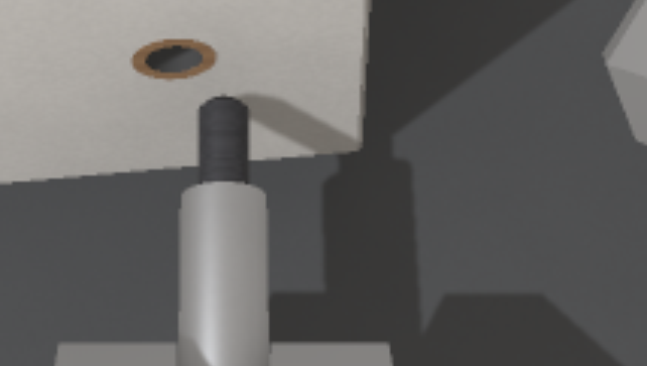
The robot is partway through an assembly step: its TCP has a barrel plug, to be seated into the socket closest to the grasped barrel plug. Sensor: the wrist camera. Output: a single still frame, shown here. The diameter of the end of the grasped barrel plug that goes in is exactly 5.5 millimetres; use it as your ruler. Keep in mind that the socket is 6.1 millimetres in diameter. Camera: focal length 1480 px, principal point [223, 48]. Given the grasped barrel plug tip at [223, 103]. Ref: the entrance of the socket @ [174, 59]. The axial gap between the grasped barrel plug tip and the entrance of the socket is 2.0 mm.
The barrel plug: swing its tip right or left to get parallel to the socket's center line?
left
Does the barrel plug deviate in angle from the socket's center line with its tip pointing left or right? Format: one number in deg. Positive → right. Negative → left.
4
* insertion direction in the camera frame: [-0.07, -0.88, 0.47]
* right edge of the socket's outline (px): [203, 57]
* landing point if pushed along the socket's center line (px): [222, 87]
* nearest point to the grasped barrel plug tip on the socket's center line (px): [175, 76]
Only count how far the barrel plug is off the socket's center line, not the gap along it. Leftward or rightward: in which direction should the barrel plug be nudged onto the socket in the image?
Leftward
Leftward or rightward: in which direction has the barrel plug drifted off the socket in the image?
Rightward
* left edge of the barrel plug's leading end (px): [206, 103]
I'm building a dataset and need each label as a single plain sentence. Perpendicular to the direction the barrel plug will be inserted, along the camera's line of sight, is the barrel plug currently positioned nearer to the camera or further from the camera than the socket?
It is positioned further from the camera.
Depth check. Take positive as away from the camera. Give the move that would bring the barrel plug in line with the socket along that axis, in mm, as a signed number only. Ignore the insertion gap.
-7.3
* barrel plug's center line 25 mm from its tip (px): [223, 328]
